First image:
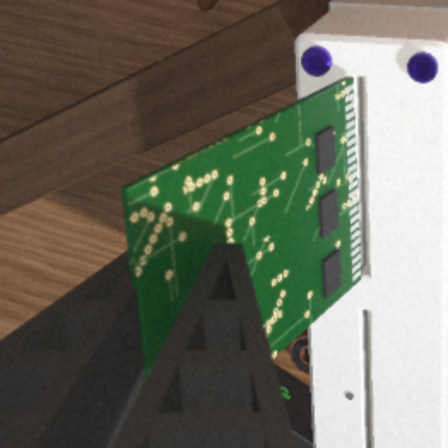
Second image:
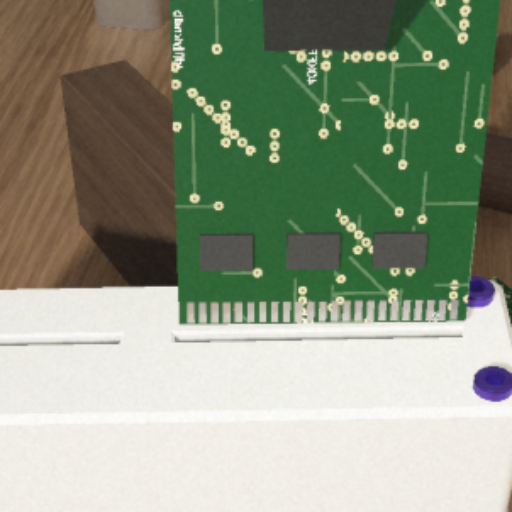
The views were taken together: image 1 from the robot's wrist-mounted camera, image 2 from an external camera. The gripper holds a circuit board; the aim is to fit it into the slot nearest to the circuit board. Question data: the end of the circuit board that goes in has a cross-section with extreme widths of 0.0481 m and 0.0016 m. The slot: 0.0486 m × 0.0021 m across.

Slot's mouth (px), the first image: (362,180)
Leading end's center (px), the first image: (355,180)
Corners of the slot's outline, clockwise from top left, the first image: (355,76), (364,77), (368,276), (360,275)
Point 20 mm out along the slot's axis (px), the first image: (336,222)
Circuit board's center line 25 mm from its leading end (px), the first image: (288,226)
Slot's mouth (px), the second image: (317,334)
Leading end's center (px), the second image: (322,321)
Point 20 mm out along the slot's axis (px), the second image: (321,235)
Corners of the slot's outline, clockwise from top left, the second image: (174,332), (461,327), (462,335), (174,340)
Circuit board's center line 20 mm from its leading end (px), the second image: (326,205)
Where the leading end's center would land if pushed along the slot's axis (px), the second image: (321,329)
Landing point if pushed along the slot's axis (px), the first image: (357,177)
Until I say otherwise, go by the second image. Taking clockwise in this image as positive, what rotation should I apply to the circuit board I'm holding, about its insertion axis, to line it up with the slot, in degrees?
+2°
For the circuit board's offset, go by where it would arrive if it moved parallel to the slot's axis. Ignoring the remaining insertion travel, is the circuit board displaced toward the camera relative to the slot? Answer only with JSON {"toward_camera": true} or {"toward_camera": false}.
{"toward_camera": false}
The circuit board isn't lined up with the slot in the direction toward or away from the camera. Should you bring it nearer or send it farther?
Nearer
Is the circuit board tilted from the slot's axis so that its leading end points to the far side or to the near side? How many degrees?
Near side, 16°
